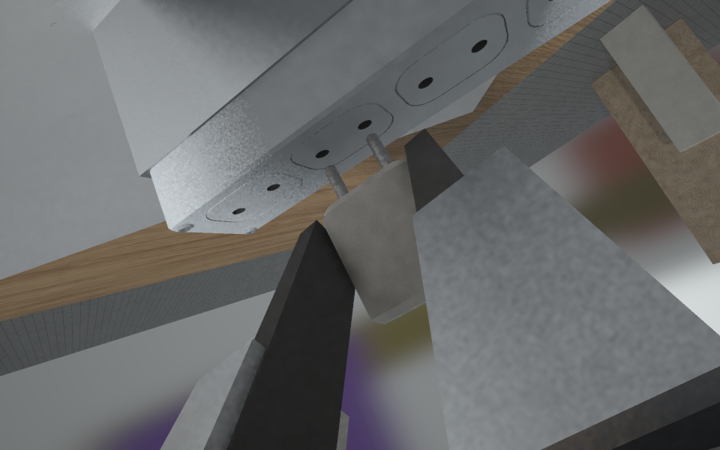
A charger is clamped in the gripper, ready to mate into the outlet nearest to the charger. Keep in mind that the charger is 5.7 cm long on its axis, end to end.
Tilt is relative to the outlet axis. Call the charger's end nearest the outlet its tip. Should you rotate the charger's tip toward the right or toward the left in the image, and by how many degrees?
Toward the right, 3°
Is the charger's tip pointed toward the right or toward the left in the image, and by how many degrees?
Toward the left, 3°
